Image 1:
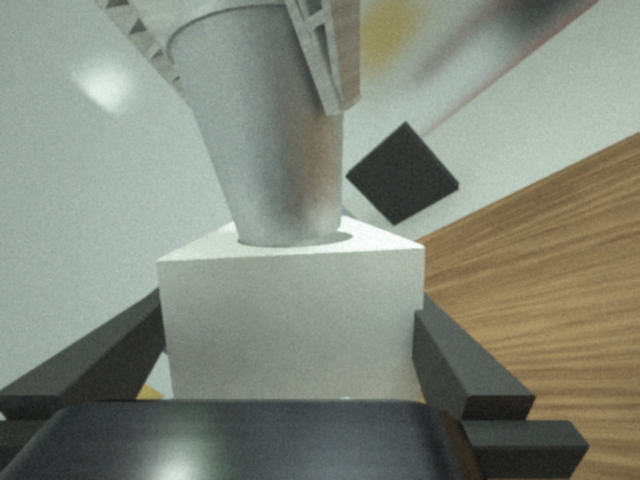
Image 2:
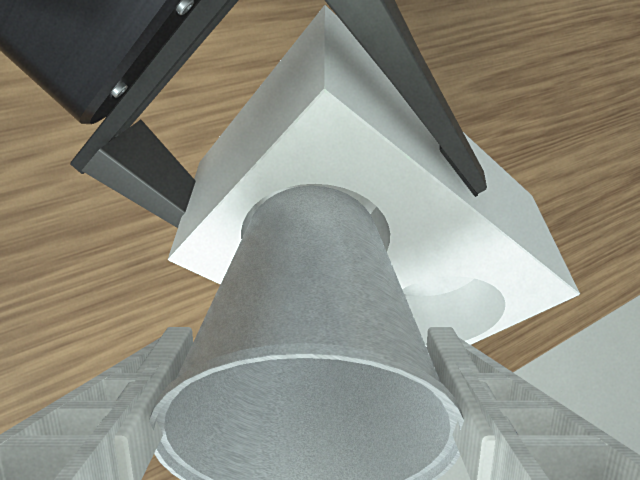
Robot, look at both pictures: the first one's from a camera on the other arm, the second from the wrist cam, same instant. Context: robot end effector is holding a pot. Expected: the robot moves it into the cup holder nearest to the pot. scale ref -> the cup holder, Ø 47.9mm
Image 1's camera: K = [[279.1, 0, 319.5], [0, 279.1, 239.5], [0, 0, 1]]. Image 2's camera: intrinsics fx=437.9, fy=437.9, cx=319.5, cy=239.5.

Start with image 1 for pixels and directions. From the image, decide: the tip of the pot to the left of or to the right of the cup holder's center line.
Left

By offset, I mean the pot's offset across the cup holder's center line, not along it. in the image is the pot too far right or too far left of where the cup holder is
too far left

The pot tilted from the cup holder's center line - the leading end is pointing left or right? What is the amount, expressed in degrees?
7° right

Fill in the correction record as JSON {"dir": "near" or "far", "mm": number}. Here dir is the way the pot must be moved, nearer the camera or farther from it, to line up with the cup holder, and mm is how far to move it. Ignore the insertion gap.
{"dir": "far", "mm": 2.9}

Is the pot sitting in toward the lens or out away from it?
in

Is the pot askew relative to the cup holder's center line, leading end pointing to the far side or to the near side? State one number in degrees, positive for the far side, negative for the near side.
+5

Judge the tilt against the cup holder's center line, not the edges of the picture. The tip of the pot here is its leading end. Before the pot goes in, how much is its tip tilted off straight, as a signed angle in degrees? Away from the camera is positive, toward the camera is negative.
+5°
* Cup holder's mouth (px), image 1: [296, 236]
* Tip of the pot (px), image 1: [291, 230]
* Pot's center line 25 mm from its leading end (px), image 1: [281, 167]
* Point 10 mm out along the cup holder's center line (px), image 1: [295, 212]
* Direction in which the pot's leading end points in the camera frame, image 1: [0.13, 0.96, 0.26]
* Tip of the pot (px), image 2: [312, 241]
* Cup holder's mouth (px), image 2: [315, 241]
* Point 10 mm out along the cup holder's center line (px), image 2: [315, 265]
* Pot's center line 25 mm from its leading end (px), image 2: [310, 299]
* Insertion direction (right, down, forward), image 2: [0.01, -0.73, 0.69]
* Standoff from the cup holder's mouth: 3.0 mm
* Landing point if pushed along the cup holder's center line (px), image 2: [312, 234]
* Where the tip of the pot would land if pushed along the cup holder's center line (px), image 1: [291, 238]
